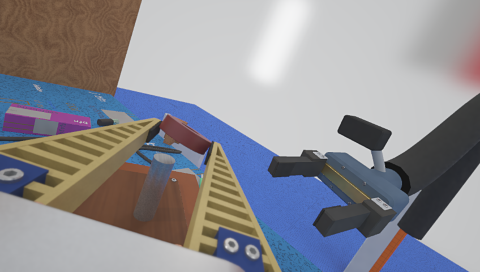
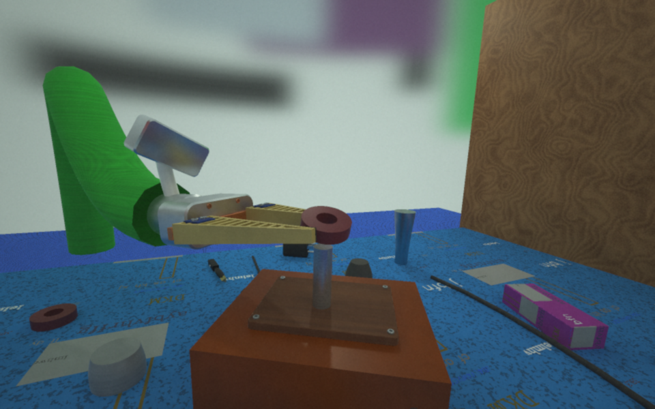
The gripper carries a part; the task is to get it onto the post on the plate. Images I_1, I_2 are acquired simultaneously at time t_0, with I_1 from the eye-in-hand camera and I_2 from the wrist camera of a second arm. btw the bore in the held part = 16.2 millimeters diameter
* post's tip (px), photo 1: (164, 158)
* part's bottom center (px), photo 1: (182, 140)
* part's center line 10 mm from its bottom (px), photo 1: (189, 129)
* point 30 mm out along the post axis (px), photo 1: (178, 121)
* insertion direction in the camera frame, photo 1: [-0.40, 0.89, 0.22]
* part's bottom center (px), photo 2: (324, 230)
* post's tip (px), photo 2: (323, 246)
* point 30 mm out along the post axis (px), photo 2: (324, 210)
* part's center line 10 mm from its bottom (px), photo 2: (326, 219)
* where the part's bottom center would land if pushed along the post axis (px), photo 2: (324, 250)
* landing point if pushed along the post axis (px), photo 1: (175, 159)
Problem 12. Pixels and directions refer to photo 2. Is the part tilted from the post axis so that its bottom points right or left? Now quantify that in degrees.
left, 7°
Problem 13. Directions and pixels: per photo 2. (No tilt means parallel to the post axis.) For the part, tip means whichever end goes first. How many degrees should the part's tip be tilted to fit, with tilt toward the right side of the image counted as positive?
7°
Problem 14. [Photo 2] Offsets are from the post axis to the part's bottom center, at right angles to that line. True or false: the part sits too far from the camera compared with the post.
False
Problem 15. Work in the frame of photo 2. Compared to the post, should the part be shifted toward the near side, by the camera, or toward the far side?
Toward the far side, 8.1 mm.
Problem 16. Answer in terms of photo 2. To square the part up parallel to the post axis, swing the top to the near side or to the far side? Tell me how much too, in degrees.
far side, 17°
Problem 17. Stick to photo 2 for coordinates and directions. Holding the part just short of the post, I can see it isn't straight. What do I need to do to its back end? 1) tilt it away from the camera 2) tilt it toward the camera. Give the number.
1
